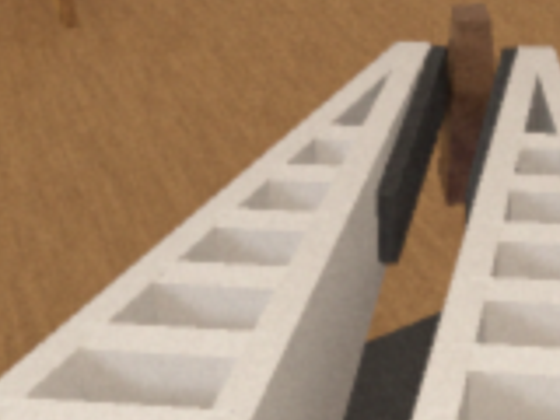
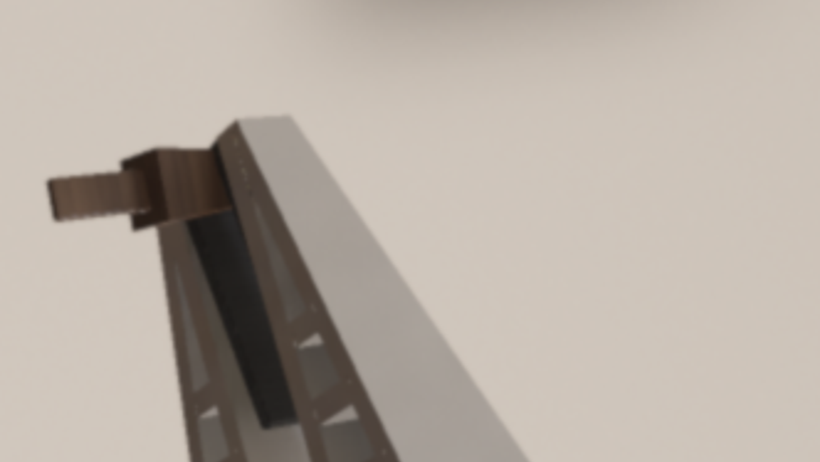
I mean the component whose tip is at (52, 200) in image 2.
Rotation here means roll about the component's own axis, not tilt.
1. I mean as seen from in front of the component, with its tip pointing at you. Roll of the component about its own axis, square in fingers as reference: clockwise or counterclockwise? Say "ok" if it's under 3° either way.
Clockwise

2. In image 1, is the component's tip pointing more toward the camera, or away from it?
Away

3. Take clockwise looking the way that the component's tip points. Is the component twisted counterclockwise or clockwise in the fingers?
Counterclockwise

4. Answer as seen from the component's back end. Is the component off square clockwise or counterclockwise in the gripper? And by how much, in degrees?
17° counterclockwise
